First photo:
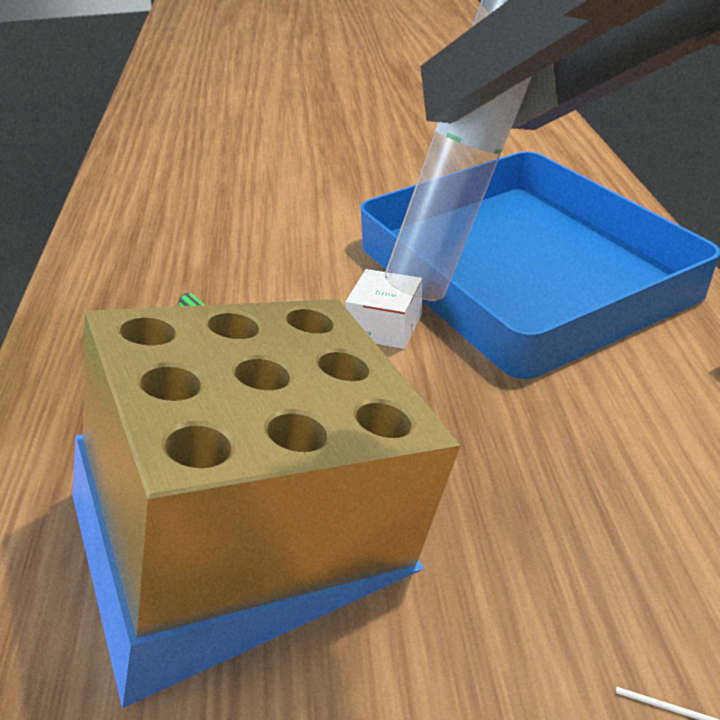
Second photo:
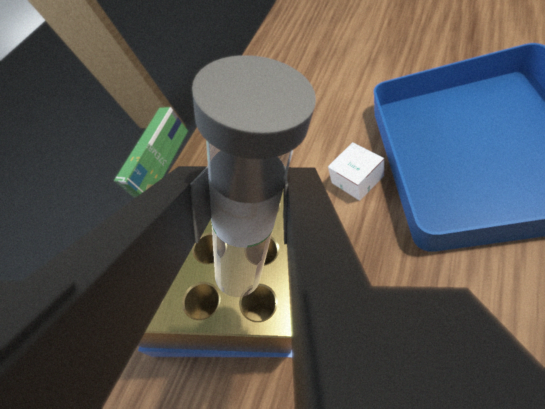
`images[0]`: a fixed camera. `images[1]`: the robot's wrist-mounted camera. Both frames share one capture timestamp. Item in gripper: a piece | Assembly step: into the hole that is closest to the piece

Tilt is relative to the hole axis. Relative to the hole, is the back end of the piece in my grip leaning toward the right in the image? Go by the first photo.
Yes

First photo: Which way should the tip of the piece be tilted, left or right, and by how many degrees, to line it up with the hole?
Right, 4 degrees

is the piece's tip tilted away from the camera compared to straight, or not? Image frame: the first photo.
no

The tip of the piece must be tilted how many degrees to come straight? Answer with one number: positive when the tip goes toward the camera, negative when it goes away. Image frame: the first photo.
-7°

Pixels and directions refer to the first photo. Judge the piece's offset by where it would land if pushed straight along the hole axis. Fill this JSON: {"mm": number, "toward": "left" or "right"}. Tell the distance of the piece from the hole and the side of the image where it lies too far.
{"mm": 3, "toward": "left"}

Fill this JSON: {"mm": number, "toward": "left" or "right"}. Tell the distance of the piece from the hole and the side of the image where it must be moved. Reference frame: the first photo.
{"mm": 3, "toward": "right"}

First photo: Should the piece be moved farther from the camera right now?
Yes

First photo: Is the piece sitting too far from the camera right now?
No

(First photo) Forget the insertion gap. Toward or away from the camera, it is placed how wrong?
Too much toward the camera
